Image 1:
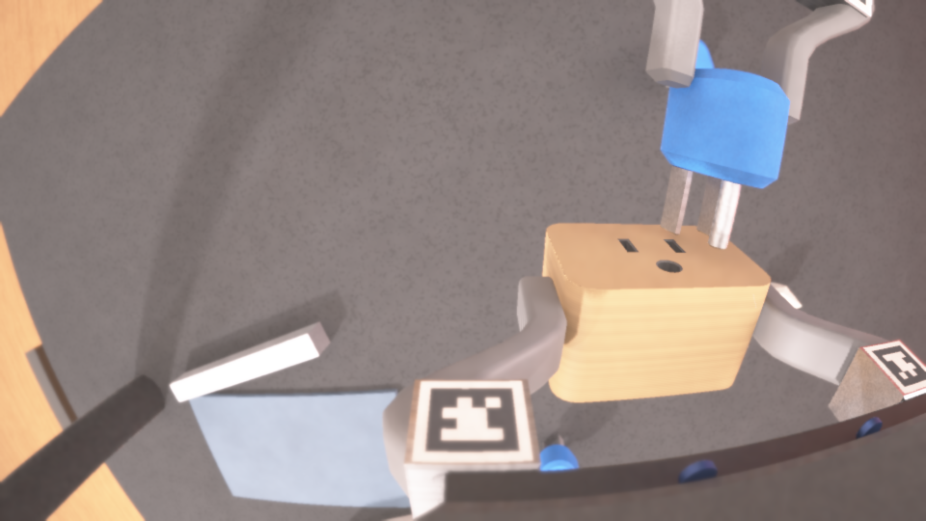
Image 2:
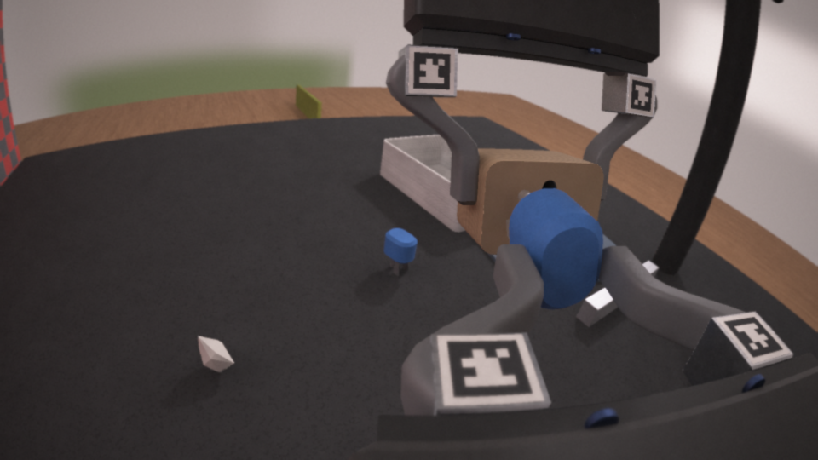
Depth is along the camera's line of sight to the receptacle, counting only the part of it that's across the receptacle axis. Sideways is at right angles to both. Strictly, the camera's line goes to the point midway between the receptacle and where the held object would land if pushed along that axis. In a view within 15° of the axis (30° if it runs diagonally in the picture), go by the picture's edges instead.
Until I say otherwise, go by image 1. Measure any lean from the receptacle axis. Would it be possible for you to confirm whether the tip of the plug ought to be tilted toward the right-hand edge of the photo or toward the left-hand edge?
It ought to be tilted toward the right-hand edge.
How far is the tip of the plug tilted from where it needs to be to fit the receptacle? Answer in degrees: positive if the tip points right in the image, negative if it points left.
-1.9°
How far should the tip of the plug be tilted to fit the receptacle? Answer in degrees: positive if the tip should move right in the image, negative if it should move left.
+1.9°
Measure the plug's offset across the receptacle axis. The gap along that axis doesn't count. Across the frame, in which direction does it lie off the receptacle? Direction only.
right
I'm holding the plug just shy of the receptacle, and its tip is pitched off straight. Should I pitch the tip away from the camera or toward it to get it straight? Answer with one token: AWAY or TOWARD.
AWAY
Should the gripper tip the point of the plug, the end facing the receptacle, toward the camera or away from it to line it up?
Away from it
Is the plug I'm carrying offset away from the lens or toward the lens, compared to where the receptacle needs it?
It's offset away from the lens.
